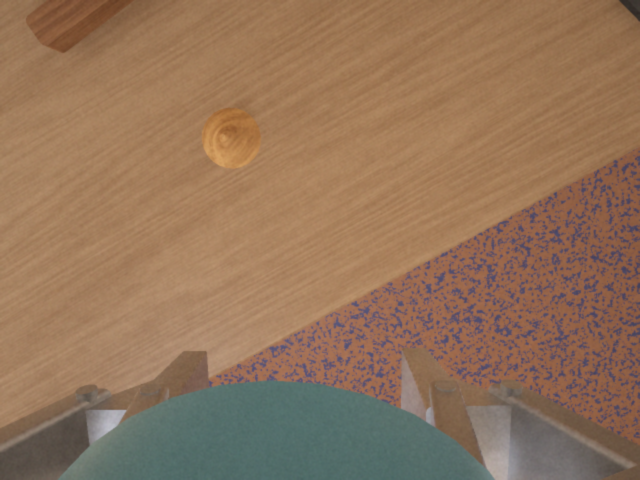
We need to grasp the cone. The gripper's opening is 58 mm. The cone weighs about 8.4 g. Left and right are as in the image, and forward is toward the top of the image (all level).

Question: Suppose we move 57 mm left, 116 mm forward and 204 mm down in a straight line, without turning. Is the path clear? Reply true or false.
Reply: true
